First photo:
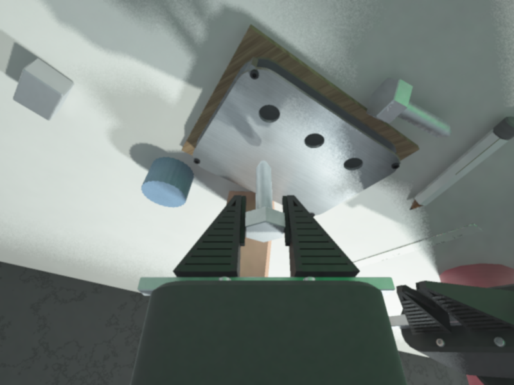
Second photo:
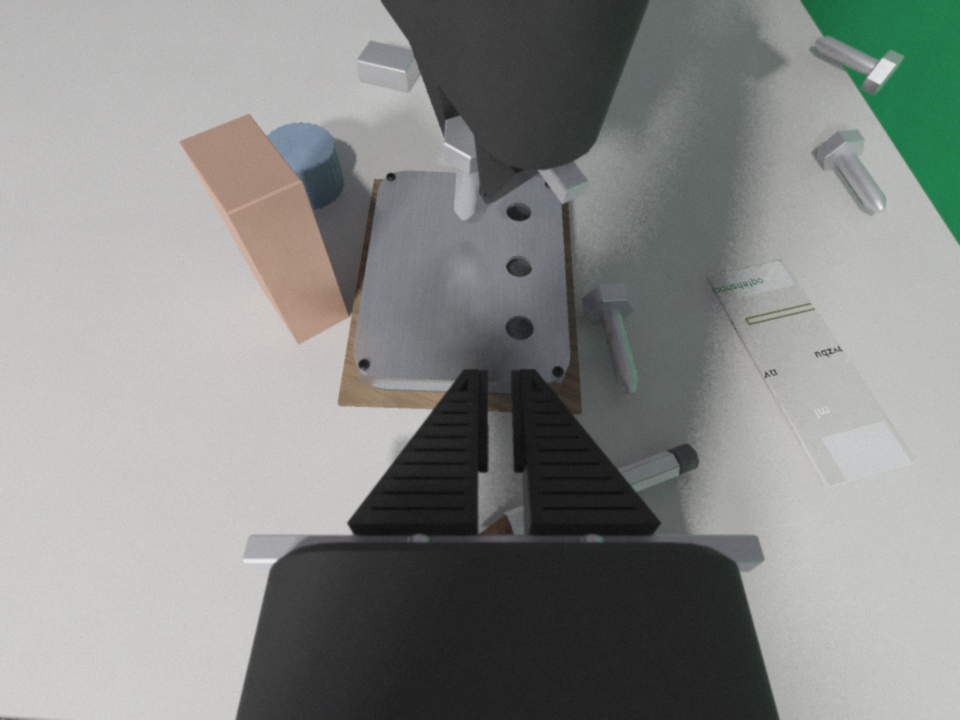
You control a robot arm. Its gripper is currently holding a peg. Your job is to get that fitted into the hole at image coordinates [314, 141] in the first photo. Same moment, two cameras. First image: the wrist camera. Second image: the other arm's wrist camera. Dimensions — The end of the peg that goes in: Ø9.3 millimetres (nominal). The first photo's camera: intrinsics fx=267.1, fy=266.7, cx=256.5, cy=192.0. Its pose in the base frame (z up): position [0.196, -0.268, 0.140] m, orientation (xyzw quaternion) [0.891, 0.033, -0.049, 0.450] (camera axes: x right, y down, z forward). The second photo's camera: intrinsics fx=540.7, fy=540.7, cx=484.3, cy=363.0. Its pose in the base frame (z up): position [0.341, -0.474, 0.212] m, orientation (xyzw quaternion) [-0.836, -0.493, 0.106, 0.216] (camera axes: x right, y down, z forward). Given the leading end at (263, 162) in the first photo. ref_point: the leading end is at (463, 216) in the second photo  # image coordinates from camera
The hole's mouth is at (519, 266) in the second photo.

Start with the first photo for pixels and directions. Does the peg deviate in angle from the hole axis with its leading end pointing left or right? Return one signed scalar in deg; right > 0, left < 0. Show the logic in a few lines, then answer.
Leading end at (263, 162)
30 mm back along its center line: (264, 202)
If it were straight, that would be at (257, 202)
The difference has a component of 6.2 px right
At about 1.78 px/mm, that's 6.2 / 1.78 = 3.5 mm
Its back end leans asin(3.5 / 30) = 7° that way, so its leading end points left
=> -7
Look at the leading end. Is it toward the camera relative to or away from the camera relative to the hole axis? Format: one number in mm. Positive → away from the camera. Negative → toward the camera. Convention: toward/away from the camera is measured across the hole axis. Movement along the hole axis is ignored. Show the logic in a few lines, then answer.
The first photo: leading end at (263, 162), hole at (314, 141)
The second photo: leading end at (463, 216), hole at (519, 266)
Let g be the gap along the axis, d the offset away from the first photo's camera, and s the offset to the right in the first photo
s ≈ -30.1 mm
In the first photo it looks 11.7 mm out along the axis: 0.67 g + 0.73 d + 0.1 s = 11.7
In the second photo it looks 18.4 mm out along the axis: 0.62 g - 0.52 d - 0.59 s = 18.4
Solving: g = 10.1 mm, d = 10.8 mm
=> 10.8
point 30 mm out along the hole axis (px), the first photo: (314, 179)
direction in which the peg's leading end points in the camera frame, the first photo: [0.00, -0.80, 0.59]
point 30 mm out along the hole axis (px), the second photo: (526, 219)
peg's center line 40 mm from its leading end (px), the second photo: (470, 151)
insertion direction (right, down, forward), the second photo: [-0.04, 0.47, 0.88]
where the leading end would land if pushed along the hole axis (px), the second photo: (463, 231)
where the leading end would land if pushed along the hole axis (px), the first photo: (264, 151)
